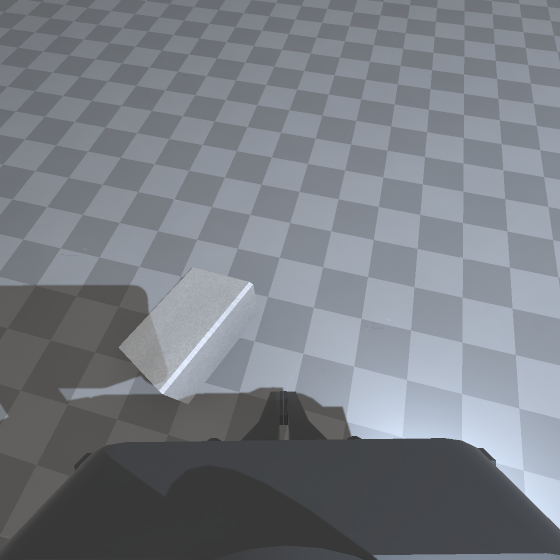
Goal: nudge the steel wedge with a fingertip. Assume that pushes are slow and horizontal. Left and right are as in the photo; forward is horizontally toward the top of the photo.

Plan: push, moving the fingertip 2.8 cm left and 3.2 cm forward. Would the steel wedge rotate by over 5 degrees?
Yes.
